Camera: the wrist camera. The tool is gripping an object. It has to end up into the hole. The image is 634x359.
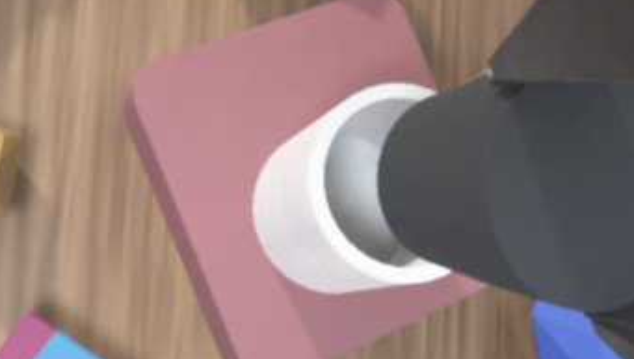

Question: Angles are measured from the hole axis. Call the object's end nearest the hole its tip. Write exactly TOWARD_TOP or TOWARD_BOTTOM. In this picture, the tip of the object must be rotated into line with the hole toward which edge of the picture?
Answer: TOWARD_BOTTOM
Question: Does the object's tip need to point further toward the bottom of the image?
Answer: Yes
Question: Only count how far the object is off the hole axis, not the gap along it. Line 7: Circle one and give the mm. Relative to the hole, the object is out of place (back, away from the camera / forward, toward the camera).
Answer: Forward, toward the camera, 1.4 mm
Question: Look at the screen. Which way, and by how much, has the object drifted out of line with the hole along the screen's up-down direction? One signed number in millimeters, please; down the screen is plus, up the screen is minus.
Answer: +2.4 mm
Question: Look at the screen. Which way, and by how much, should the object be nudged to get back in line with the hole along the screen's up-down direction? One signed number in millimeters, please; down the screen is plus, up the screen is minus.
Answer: -2.4 mm
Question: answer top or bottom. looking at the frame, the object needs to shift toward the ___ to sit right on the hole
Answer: top
